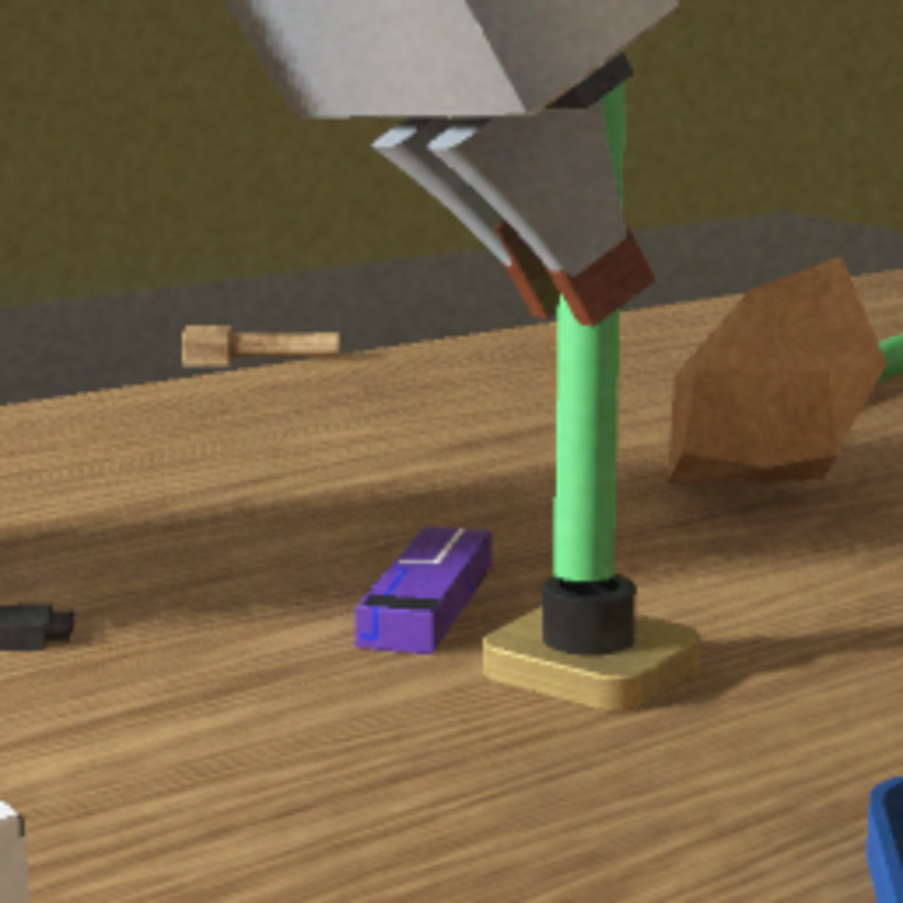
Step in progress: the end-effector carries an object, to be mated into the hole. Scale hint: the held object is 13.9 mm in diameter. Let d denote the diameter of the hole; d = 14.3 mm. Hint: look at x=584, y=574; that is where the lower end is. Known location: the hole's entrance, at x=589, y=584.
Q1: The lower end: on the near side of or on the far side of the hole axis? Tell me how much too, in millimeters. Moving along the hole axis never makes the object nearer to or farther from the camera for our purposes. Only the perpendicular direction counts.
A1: Unclear from this view: probably between 8.0 mm to the near side and 3.0 mm to the far side. I'd look again from closer, or from another side.

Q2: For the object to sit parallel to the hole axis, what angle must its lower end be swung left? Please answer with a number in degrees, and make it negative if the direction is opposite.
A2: 0

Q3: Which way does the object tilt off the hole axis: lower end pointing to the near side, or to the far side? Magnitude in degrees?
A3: 6 degrees to the near side

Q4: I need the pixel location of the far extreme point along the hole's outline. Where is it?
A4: x=589, y=574

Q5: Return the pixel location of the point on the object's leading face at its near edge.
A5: x=583, y=580

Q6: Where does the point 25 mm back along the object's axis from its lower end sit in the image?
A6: x=586, y=467

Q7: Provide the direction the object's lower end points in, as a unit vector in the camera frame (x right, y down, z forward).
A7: [-0.01, 0.99, 0.15]

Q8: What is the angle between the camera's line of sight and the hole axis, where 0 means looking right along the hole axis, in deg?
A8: 71

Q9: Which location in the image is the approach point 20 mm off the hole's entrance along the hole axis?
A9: x=590, y=502

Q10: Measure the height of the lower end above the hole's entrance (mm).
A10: 2.2

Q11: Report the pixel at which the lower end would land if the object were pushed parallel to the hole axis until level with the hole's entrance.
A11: x=583, y=583
